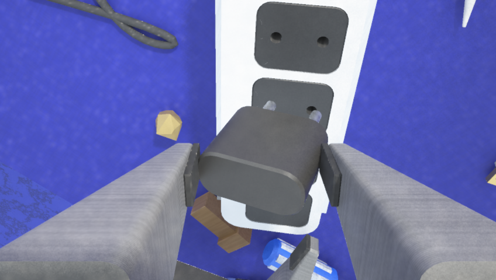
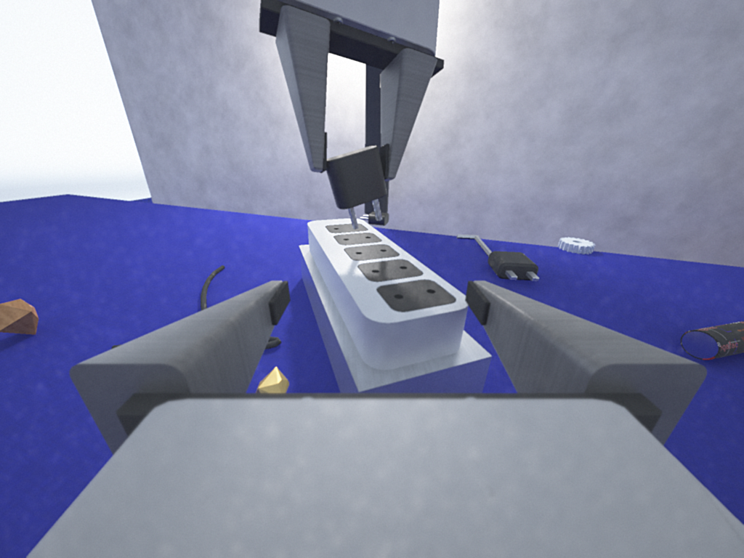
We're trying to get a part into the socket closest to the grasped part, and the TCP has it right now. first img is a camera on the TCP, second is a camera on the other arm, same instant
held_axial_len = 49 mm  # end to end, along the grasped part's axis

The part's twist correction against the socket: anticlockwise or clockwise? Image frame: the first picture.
The twist correction is clockwise.

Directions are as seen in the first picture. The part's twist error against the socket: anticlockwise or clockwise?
The twist error is anticlockwise.

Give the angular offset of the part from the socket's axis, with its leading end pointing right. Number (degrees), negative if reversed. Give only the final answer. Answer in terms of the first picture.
15

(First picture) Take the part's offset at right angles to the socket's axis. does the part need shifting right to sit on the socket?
no

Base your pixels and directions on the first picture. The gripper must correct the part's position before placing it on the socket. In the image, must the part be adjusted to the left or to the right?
To the left

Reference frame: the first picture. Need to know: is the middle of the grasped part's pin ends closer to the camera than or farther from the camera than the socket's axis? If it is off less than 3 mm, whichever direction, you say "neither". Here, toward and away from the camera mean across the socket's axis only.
Closer

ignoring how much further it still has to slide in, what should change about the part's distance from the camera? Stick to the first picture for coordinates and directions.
make it farther
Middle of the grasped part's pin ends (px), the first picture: (293, 109)
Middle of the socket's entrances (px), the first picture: (290, 108)
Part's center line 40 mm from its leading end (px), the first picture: (258, 168)
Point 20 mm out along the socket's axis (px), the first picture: (288, 134)
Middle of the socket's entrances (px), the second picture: (371, 251)
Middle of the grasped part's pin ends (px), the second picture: (367, 224)
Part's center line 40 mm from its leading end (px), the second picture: (354, 167)
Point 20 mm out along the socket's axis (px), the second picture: (371, 224)
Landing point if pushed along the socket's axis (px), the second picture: (367, 246)
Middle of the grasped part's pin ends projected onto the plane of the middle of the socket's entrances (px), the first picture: (295, 88)
